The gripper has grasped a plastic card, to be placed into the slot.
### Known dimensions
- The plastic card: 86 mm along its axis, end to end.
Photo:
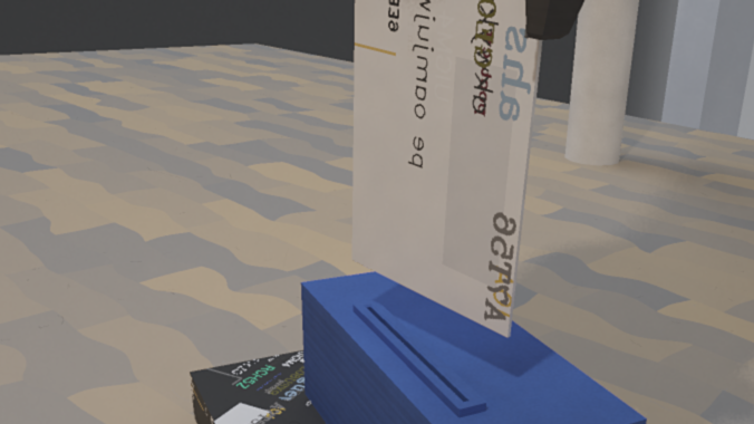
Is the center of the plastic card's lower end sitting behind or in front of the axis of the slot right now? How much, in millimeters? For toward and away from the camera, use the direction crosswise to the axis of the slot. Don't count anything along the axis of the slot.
Behind, 3.9 mm

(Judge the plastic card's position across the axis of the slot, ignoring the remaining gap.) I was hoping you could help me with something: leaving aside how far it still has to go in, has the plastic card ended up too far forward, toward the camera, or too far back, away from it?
back

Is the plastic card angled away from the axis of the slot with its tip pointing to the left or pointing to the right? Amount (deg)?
Left, 1°

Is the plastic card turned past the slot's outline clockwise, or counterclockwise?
counterclockwise

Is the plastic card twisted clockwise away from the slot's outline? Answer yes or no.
No

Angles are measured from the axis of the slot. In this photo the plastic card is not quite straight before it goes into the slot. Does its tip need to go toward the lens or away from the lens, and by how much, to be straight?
Toward the lens, 2°

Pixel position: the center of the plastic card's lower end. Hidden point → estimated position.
(424, 295)

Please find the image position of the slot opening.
(412, 347)

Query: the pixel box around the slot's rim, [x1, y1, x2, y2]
[367, 306, 467, 398]

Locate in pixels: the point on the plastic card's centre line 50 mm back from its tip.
(436, 84)

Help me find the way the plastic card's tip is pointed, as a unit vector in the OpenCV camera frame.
[-0.08, 0.90, 0.43]

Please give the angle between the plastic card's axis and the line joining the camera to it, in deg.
64°

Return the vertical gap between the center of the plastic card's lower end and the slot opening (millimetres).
12.1 mm

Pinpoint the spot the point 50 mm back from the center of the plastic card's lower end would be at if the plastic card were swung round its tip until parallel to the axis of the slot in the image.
(430, 82)

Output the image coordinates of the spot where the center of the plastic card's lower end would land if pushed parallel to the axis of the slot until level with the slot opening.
(423, 340)
